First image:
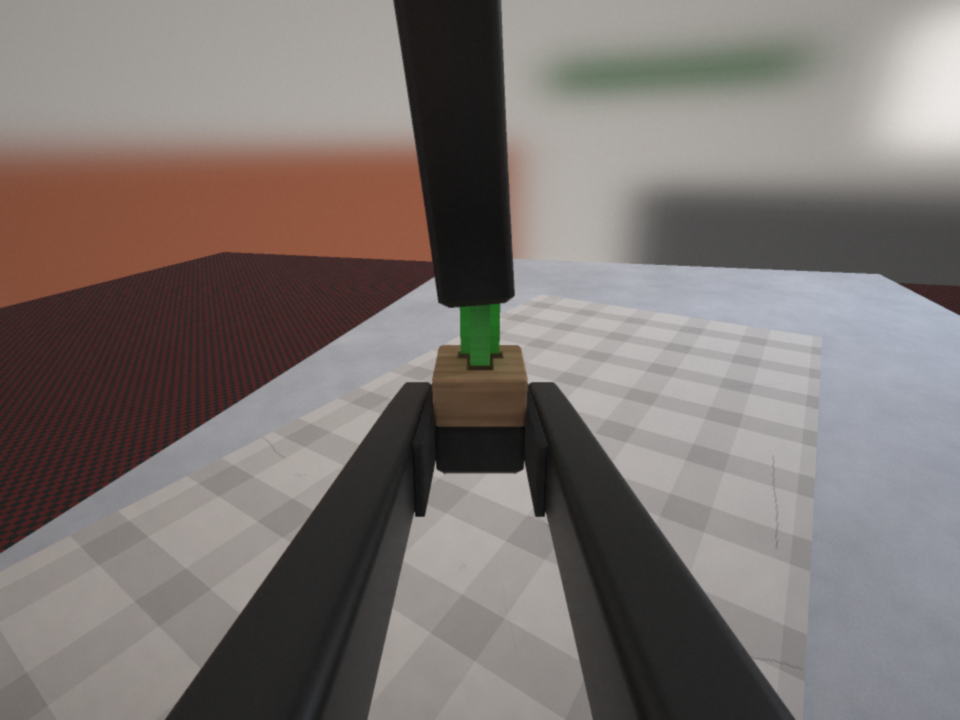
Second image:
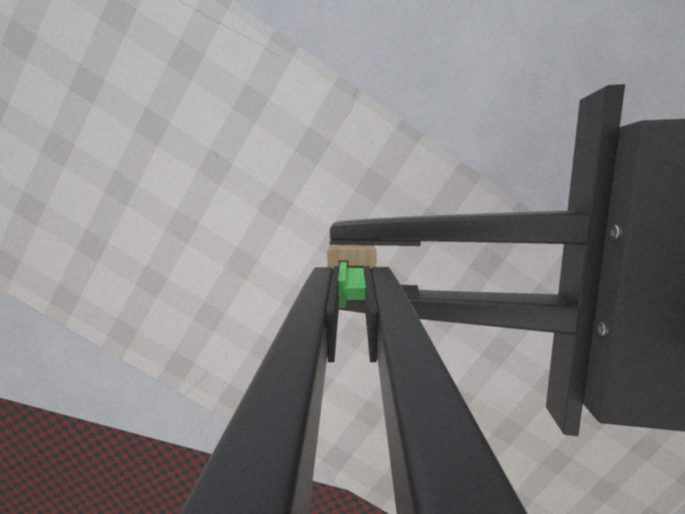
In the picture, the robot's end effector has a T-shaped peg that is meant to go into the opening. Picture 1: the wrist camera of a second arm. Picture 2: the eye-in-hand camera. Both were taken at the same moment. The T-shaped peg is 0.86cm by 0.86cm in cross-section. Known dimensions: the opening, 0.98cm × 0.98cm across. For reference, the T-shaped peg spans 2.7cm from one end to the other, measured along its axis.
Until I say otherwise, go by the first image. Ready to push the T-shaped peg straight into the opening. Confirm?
Yes. It's lined up and straight, so push it straight in.
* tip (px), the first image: [480, 358]
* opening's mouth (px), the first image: [479, 360]
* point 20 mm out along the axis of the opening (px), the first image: [479, 269]
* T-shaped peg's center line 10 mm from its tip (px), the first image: [480, 314]
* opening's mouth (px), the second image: [351, 272]
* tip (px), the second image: [351, 273]
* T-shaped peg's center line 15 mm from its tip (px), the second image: [351, 283]
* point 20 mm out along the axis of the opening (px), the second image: [351, 286]
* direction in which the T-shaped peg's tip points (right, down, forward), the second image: [0.03, -0.18, 0.98]
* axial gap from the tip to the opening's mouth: 1 mm
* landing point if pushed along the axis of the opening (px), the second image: [351, 272]
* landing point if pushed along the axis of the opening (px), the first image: [480, 360]

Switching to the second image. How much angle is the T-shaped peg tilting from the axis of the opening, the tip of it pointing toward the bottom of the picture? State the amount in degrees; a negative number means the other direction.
0.0

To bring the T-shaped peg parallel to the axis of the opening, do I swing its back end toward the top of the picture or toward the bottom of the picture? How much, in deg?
0.0°
